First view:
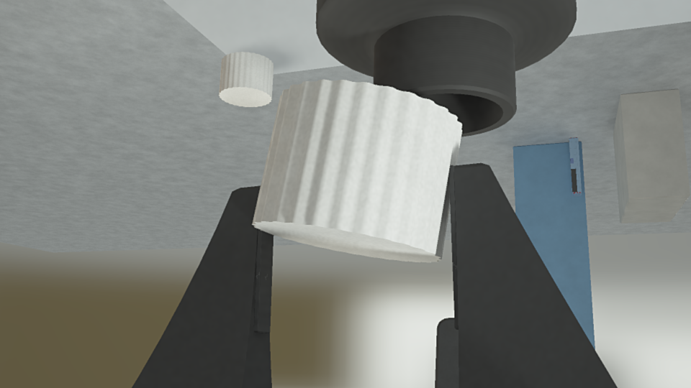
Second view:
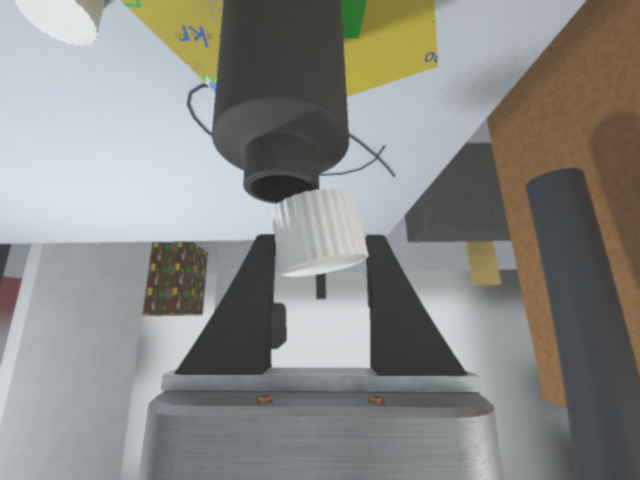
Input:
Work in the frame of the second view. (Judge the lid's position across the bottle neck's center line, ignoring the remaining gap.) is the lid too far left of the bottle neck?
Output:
no
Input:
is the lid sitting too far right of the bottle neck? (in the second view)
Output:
yes
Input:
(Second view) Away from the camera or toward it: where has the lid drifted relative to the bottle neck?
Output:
Away from it
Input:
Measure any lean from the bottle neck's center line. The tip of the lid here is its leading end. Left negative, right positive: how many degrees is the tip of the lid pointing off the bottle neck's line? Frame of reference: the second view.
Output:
-10°
